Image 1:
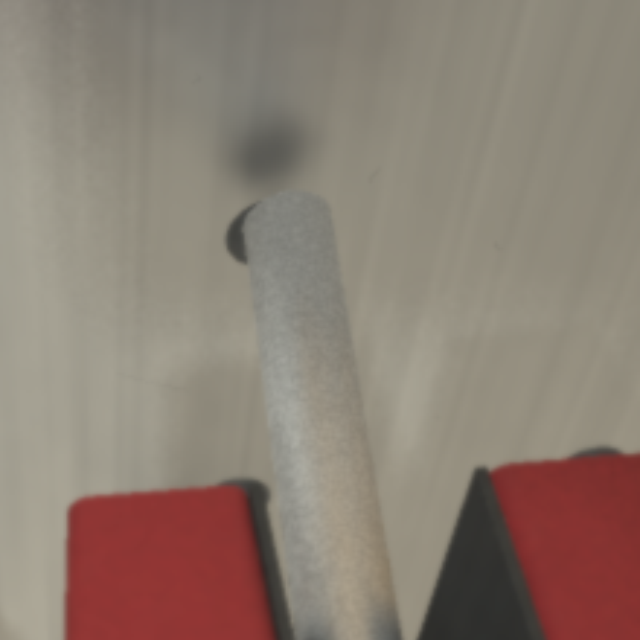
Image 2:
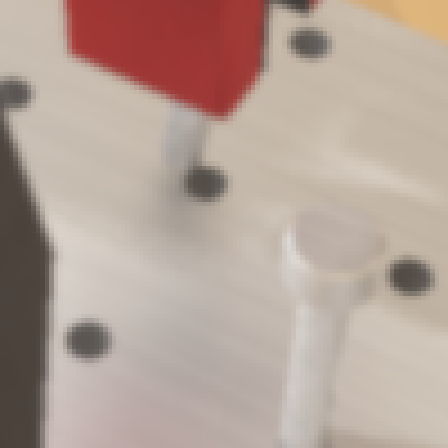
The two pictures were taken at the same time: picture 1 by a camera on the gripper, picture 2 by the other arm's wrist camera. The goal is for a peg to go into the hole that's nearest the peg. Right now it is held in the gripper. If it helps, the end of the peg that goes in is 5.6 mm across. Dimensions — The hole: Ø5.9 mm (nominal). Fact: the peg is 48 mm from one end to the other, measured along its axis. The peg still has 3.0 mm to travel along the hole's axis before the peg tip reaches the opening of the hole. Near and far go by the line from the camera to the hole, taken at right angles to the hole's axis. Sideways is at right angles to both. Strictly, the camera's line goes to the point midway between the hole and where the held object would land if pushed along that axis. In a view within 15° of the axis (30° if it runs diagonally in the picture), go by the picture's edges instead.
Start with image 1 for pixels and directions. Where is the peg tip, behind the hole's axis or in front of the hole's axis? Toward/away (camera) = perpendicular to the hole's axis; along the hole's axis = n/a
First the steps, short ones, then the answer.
Image 1: tip at [286, 216], hole at [269, 233]
Image 2: tip at [181, 154], hole at [205, 183]
Let g be the gap along the axis, d the offset away from image 1's camera, and s the offset to the right in image 1
s ≈ 1.3 mm
In image 1 it looks -0.7 mm out along the axis: 0.67 g + 0.74 d - 0.01 s = -0.7
In image 2 it looks -3.4 mm across the axis (right is positive): 0.99 d + 0.15 s = -3.4
Solving: g = 3.0 mm, d = -3.6 mm
Answer: in front
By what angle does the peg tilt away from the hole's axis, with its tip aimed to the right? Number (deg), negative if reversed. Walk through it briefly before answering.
Tip at [286, 216]
30 mm back along its center line: [346, 623]
If it were straight, that would be at [379, 588]
The difference has a component of 40.8 px to the left
At about 19.42 px/mm, that's 40.8 / 19.42 = 2.1 mm
Its back end leans asin(2.1 / 30) = 4° that way, so its tip points to the right
Answer: +4
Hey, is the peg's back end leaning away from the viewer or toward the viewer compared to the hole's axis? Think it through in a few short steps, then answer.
If it were straight, the peg would be seen about 42° from end-on
It's seen about 48° from end-on
Its back end leans 48 - 42 = 6° away from the viewer, so its tip points toward the viewer
Answer: away
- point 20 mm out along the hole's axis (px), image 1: [321, 452]
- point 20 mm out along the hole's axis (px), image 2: [215, 76]
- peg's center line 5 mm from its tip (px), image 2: [186, 131]
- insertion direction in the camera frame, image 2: [-0.08, 0.68, 0.73]
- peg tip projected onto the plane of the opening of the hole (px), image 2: [179, 169]
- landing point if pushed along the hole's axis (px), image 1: [278, 186]
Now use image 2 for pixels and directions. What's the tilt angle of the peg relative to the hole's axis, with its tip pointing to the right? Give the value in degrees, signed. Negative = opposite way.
-5
